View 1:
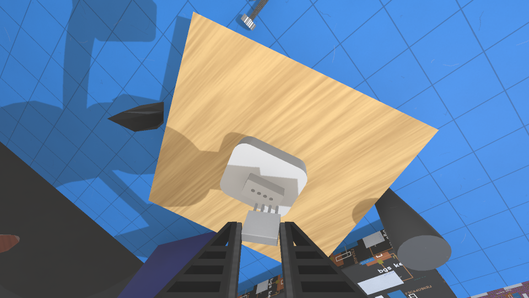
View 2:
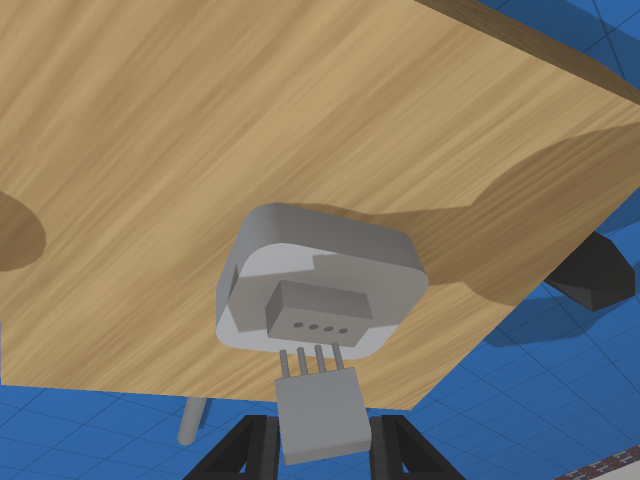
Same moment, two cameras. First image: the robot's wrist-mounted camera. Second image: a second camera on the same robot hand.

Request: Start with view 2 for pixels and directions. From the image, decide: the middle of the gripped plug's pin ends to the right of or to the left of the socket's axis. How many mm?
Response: 3.2 mm left

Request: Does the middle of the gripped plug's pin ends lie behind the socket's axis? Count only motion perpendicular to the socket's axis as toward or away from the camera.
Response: No

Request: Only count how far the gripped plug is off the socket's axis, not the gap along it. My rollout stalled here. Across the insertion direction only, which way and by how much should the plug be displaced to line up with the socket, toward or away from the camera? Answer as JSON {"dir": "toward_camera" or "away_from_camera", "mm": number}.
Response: {"dir": "away_from_camera", "mm": 2.3}

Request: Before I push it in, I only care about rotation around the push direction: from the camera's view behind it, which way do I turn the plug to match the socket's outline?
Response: Clockwise

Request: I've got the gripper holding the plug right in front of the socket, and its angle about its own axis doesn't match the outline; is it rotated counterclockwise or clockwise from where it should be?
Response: It's rotated 23° counterclockwise from where it should be.

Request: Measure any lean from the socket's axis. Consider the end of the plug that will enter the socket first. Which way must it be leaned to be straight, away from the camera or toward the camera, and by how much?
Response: Toward the camera, 2°
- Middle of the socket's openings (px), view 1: x=261, y=195
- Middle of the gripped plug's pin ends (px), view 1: x=266, y=205
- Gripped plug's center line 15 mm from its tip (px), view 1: x=261, y=228
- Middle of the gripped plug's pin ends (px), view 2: x=309, y=347
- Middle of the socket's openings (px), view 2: x=321, y=328
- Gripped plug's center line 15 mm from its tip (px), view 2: x=322, y=417
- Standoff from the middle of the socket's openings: 5.5 mm
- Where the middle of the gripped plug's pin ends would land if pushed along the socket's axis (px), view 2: x=305, y=325
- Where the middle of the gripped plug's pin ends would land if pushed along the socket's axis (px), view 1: x=268, y=198

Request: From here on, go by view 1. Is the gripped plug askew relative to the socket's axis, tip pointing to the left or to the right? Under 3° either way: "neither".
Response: neither
